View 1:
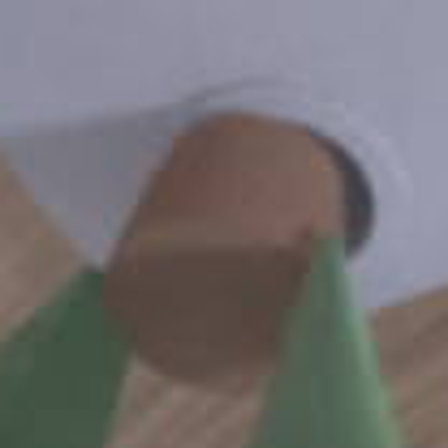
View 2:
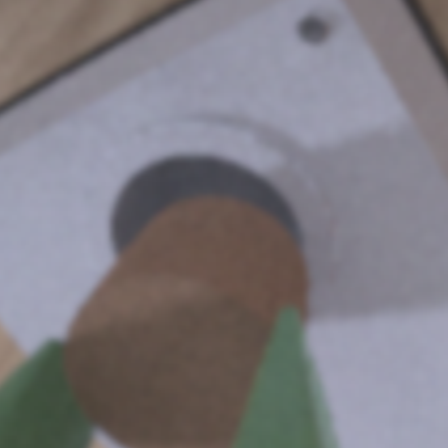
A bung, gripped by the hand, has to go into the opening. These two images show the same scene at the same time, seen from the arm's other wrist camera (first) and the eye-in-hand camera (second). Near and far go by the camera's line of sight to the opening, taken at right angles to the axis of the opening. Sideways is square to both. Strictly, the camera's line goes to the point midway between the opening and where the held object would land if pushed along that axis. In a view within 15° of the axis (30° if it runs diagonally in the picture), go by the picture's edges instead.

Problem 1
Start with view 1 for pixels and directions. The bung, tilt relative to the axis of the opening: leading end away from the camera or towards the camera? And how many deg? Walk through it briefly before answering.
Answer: If it were straight, the bung would be seen about 38° from end-on
It's seen about 40° from end-on
Its rear end leans 40 - 38 = 2° away from the camera, so its leading end points towards the camera
So: towards, 2 degrees
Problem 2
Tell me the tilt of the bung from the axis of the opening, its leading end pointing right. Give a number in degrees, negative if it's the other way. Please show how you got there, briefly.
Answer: Leading end at [251, 188]
20 mm back along its center line: [227, 276]
If it were straight, that would be at [224, 271]
The difference has a component of 4.3 px right
At about 7.08 px/mm, that's 4.3 / 7.08 = 0.6 mm
Its rear end leans asin(0.6 / 20) = 2° that way, so its leading end points left
So: -2
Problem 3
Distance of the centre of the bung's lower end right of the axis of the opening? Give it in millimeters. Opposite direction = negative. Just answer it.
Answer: -4.1
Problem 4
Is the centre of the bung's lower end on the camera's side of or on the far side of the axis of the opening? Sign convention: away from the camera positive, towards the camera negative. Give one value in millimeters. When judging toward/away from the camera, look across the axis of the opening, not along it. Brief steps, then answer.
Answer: View 1: leading end at [251, 188], opening at [275, 202]
View 2: leading end at [221, 276], opening at [205, 243]
Let g be the gap along the axis, d the offset away from view 1's camera, and s the offset to the right in view 1
s ≈ -4.1 mm
In view 1 it looks -1.1 mm out along the axis: 0.62 g + 0.78 d + 0.01 s = -1.1
In view 2 it looks 3.7 mm out along the axis: 0.57 g - 0.82 d + 0.07 s = 3.7
Solving: g = 2.4 mm, d = -3.2 mm
So: -3.2
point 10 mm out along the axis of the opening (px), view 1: [263, 242]
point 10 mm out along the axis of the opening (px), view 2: [190, 279]
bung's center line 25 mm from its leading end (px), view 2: [181, 369]
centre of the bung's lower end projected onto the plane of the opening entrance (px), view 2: [225, 268]
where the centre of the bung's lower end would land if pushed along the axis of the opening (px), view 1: [255, 179]
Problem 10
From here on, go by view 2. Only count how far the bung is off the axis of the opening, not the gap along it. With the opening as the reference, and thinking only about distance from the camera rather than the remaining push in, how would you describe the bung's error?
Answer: Further from the camera than the target
